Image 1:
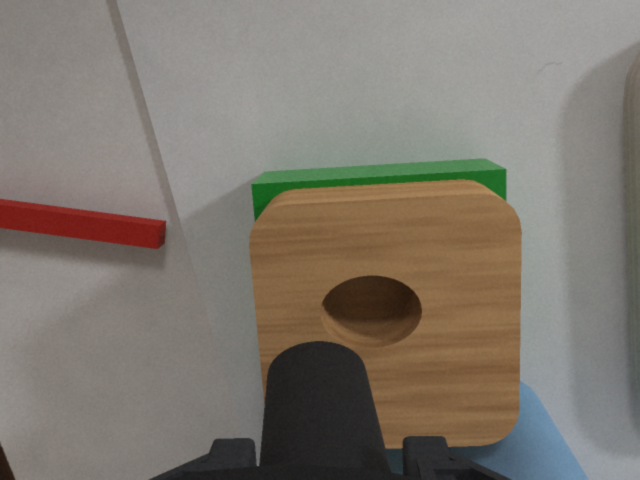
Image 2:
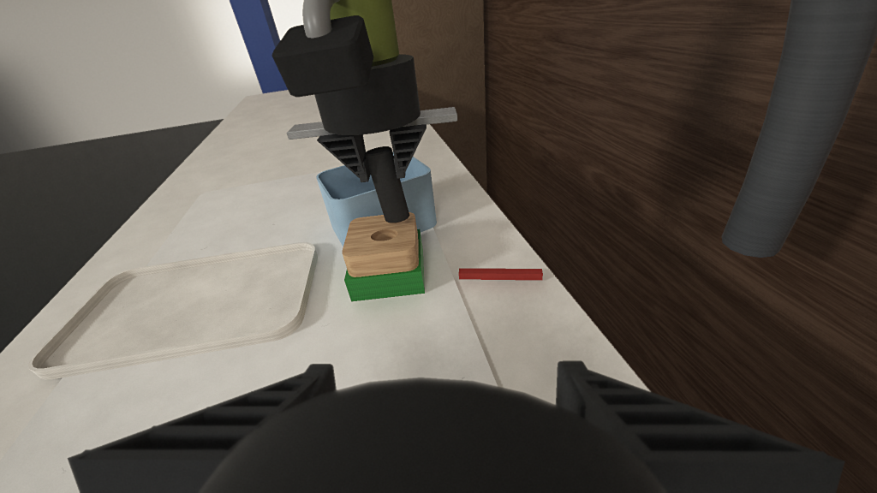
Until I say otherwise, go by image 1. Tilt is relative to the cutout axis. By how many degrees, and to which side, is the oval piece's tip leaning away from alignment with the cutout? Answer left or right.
5.2 degrees, left
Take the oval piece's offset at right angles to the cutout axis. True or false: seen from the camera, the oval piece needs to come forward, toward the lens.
True
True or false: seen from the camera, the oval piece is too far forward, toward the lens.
False
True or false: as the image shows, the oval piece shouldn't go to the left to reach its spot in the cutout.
True
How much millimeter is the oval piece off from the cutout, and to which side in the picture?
13.1 mm to the left
